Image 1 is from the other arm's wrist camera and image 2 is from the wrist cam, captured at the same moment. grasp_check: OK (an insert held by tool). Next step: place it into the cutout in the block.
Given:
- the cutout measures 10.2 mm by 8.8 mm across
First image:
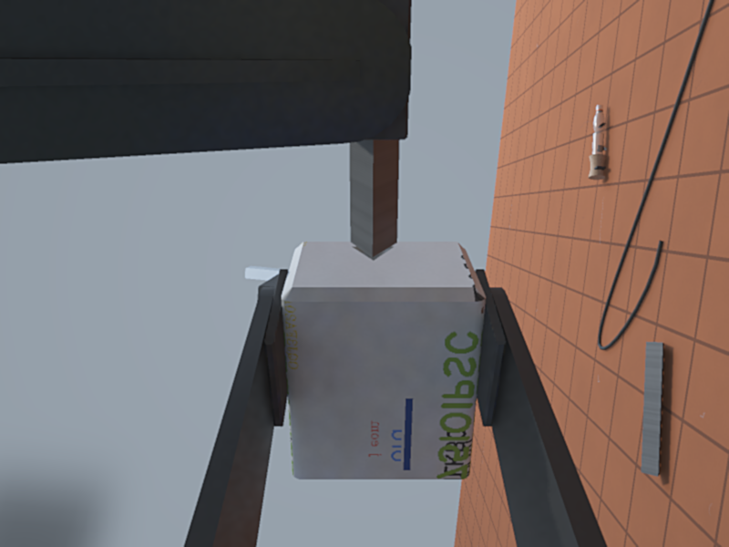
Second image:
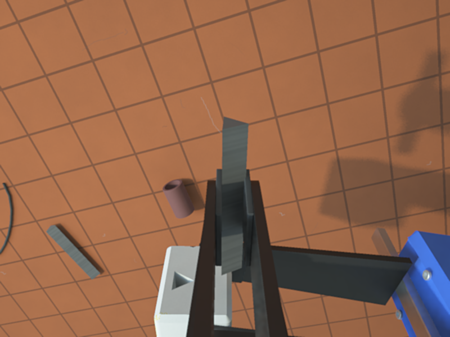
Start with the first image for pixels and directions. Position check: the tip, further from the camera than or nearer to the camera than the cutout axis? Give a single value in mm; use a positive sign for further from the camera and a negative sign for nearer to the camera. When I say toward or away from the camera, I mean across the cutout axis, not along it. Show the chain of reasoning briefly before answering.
The first image: tip at (373, 247), cutout at (373, 251)
The second image: tip at (228, 267), cutout at (180, 280)
Let g be the gap along the axis, d the offset away from the first image's camera, and s the offset to the right in the first image
s ≈ 0.0 mm
In the first image it looks 0.7 mm out along the axis: 0.93 g + 0.37 d = 0.7
In the second image it looks 20.1 mm across the axis (right is positive): -0.98 d + 0.19 s = 20.1
Solving: g = 8.9 mm, d = -20.5 mm
=> -20.5
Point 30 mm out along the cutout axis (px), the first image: (373, 117)
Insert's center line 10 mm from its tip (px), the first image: (373, 197)
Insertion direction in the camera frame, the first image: [0.00, 0.92, 0.40]
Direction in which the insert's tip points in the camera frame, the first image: [0.00, 0.92, 0.40]
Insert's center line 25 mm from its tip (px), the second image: (229, 220)
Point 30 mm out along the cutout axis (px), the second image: (175, 227)
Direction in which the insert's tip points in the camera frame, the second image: [-0.01, 0.84, 0.54]
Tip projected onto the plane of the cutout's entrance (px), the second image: (228, 281)
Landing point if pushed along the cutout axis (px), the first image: (373, 288)

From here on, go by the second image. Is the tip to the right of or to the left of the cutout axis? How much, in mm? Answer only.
20.4 mm right

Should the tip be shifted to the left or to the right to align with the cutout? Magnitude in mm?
20.4 mm left

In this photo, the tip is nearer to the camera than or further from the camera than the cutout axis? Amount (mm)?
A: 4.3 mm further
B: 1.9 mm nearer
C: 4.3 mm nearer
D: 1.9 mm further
B

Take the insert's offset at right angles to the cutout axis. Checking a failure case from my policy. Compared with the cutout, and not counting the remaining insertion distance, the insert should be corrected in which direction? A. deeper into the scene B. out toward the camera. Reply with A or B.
A
